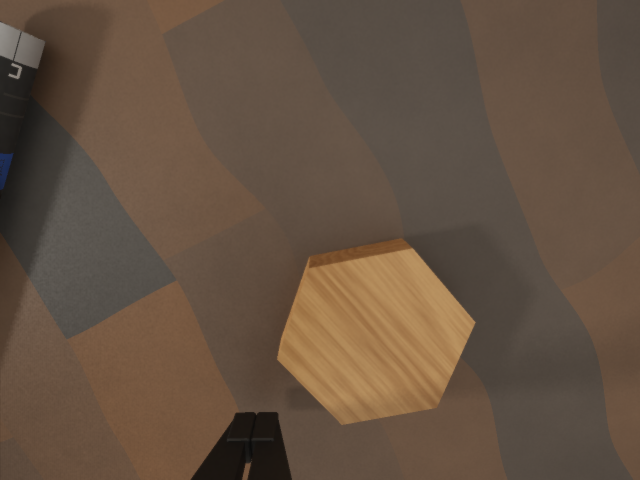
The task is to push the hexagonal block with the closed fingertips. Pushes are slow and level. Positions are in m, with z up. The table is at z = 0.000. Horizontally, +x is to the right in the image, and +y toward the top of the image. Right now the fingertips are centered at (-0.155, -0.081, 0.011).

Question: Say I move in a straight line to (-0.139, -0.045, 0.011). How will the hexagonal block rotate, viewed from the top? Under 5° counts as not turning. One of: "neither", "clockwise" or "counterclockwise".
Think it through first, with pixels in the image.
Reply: The push goes from (257, 423) to (299, 328).
In the image, it goes mostly up.
The center of mass is at (372, 330). Projected to the push's height, it's at (373, 334).
The push's line passes left of the center of mass.
Pushing up, left of the center of mass, turns it clockwise.
Answer: clockwise

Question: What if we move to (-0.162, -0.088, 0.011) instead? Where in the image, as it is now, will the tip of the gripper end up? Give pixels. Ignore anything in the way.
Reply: (238, 439)

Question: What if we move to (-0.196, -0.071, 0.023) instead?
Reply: (121, 422)
